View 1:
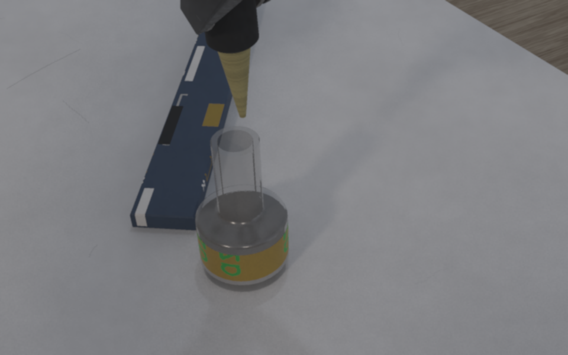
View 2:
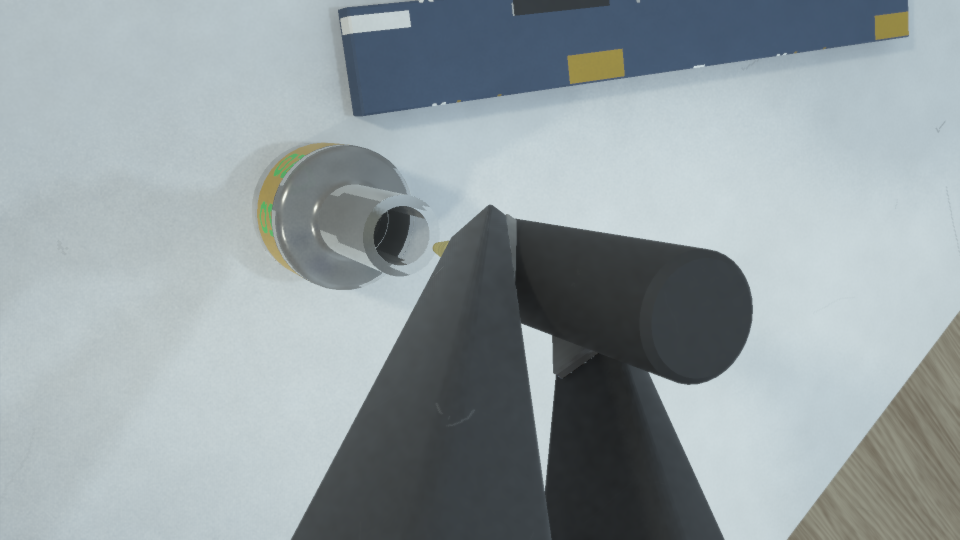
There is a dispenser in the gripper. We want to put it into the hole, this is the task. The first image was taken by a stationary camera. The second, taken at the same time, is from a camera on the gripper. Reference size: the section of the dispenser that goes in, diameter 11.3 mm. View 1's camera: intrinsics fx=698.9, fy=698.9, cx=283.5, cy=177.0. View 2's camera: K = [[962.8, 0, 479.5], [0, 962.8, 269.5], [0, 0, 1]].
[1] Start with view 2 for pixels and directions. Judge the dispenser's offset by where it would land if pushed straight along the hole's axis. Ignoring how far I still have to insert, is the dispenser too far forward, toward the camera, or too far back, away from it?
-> It's too far back.
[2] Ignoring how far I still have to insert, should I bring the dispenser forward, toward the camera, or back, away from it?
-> I should bring it forward.
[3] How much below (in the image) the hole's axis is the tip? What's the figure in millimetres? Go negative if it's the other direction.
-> 0.2
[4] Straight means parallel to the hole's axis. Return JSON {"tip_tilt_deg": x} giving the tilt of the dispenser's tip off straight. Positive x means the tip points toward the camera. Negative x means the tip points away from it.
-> {"tip_tilt_deg": -2.7}
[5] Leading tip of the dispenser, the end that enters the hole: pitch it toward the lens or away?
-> Toward the lens
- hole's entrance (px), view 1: [235, 140]
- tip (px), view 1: [242, 115]
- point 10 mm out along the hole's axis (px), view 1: [232, 117]
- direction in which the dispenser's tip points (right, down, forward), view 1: [0.06, 0.73, 0.68]
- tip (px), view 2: [437, 247]
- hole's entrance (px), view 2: [402, 235]
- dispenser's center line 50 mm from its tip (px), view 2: [556, 279]
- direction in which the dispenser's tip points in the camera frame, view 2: [-0.40, -0.12, 0.91]
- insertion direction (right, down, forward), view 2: [-0.44, -0.15, 0.89]
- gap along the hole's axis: 7.3 mm
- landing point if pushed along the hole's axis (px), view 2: [423, 243]
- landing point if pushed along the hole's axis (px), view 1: [244, 133]
